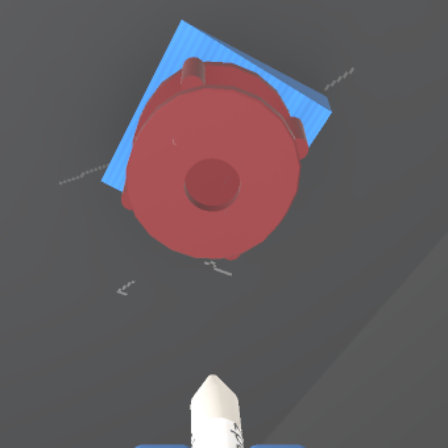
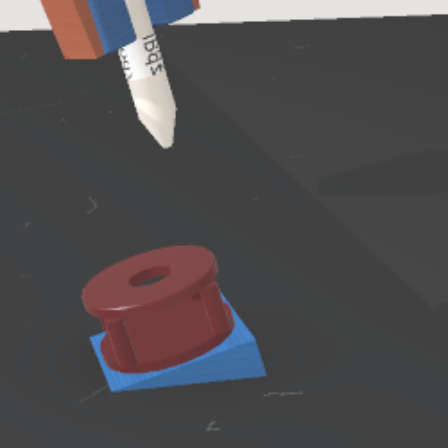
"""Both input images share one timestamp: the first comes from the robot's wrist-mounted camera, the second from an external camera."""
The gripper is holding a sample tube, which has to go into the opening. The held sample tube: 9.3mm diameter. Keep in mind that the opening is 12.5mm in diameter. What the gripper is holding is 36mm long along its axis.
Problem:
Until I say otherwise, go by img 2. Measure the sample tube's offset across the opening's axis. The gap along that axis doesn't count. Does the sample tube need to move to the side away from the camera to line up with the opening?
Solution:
Yes
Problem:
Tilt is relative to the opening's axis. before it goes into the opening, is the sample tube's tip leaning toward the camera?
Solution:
yes
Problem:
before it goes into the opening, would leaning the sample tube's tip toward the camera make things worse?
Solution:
yes
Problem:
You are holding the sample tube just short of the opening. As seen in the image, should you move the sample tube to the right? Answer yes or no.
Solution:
No
